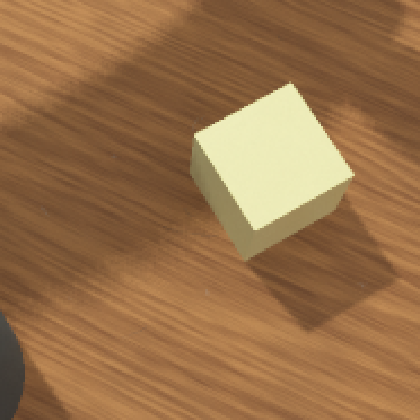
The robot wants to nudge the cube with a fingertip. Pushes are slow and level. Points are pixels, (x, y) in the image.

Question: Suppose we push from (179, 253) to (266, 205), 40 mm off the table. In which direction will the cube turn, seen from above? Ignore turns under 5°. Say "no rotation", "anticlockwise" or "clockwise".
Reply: anticlockwise
